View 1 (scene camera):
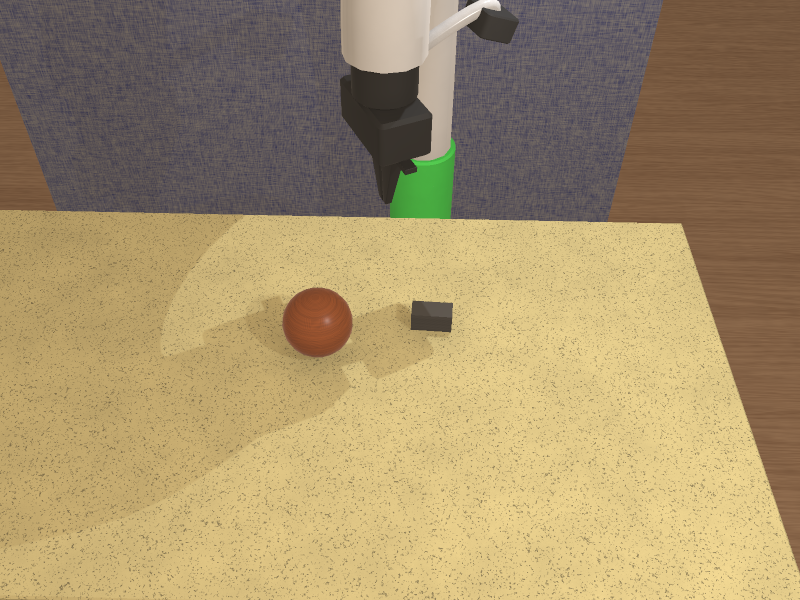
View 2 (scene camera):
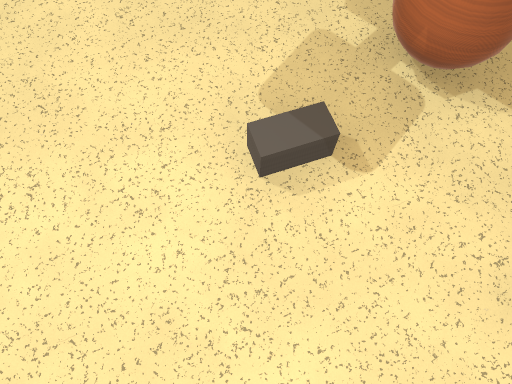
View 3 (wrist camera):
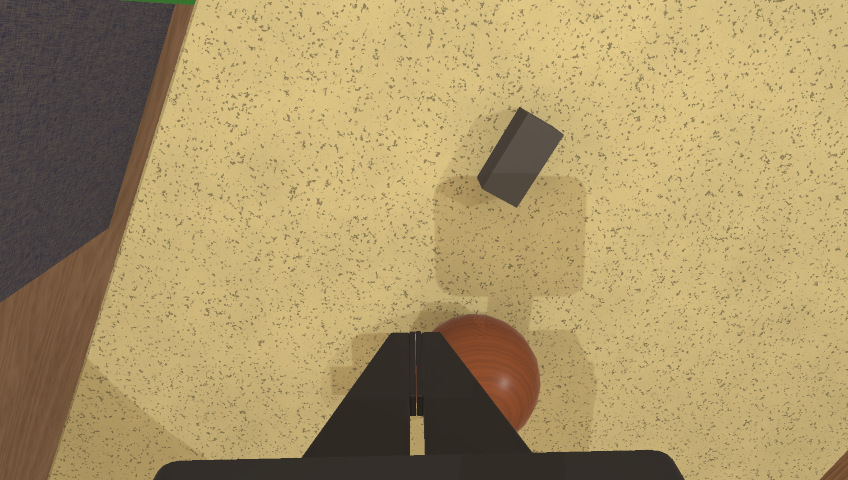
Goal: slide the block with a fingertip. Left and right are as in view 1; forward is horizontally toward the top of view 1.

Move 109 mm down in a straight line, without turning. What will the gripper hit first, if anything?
Nothing
